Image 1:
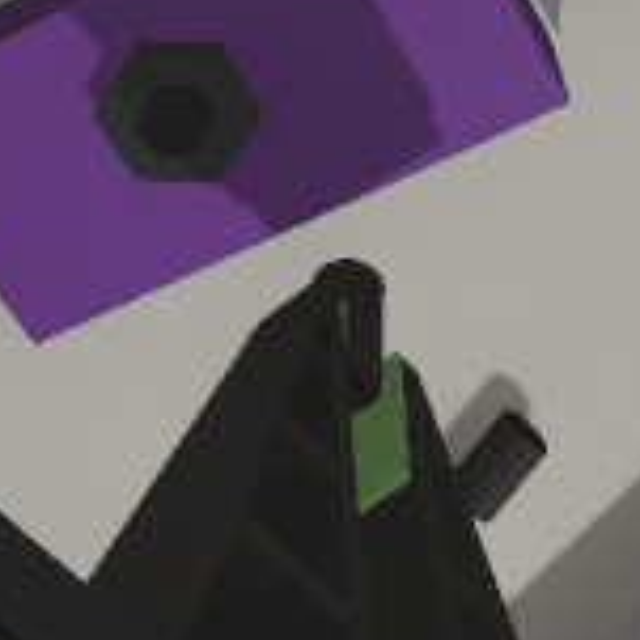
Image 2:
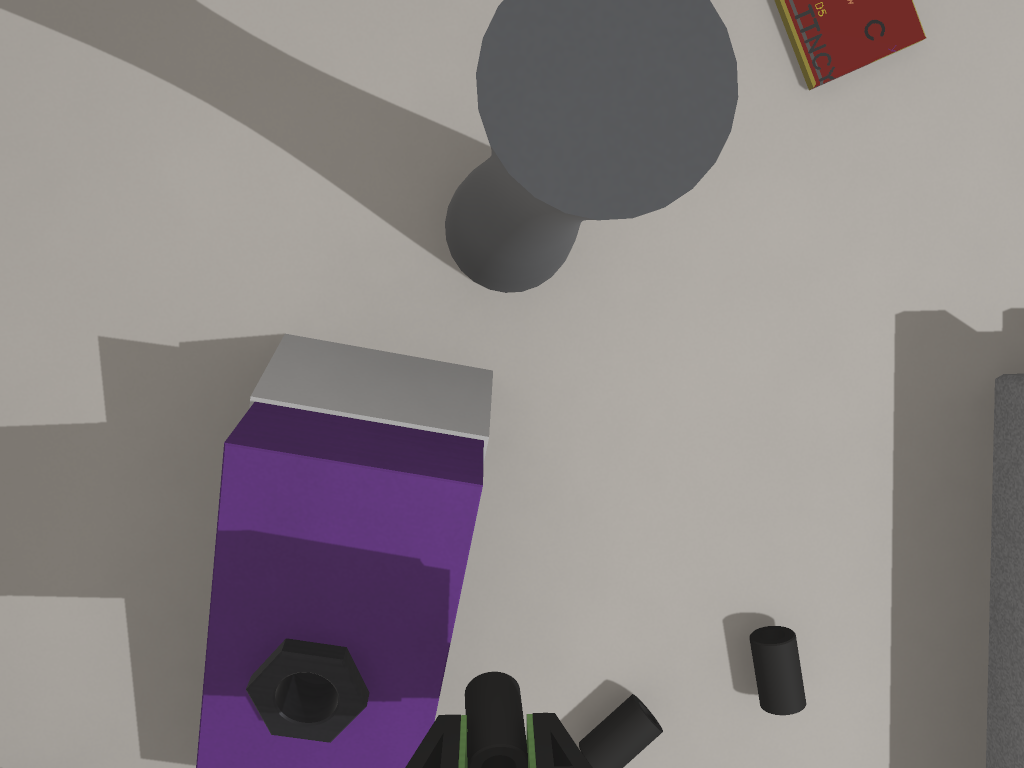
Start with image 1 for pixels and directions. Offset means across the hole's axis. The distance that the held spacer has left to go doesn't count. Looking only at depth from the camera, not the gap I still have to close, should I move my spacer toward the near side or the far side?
Toward the near side.

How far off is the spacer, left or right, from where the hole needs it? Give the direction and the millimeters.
28 mm right

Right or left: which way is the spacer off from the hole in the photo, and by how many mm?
Right, 28 mm

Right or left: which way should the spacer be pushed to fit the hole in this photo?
It should be pushed to the left.

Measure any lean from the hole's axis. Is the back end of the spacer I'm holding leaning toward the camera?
No.

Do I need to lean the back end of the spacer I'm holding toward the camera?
Yes.

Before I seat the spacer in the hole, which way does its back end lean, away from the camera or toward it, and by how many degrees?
Away from the camera, by 5 degrees.
